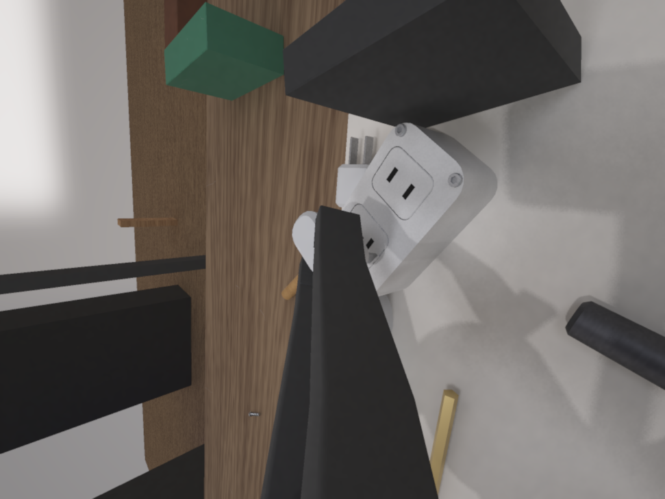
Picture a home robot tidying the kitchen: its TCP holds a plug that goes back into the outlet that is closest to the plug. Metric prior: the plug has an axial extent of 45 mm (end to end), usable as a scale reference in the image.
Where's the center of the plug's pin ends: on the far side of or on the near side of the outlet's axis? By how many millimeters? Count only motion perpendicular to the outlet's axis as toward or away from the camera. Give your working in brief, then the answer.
Leading end at (366, 249), outlet at (362, 236)
Gap along the axis ≈ 0.8 mm
Pushed straight in, it lands at (367, 249)
Its miss has a component of 3.7 px to the near side
Scale that way ≈ 1.39 px/mm
Offset = 3.7 / 1.39 = 2.7 mm
So: 2.7 mm to the near side
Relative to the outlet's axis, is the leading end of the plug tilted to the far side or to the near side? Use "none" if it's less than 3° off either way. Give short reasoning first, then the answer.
If it were straight, the plug would be seen about 42° from end-on
It's seen about 32° from end-on
Its back end leans 42 - 32 = 10° to the near side, so its leading end points to the far side
So: Far side
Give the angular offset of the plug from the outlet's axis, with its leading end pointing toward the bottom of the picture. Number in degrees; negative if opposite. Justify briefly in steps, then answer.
Leading end at (366, 249)
30 mm back along its center line: (332, 244)
If it were straight, that would be at (324, 255)
The difference has a component of 9.5 px toward the top of the picture
At about 2.16 px/mm, that's 9.5 / 2.16 = 4.4 mm
Its back end leans asin(4.4 / 30) = 8° that way, so its leading end points toward the bottom of the picture
So: 8
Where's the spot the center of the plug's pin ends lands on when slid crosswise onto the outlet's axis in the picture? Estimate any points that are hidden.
(361, 236)
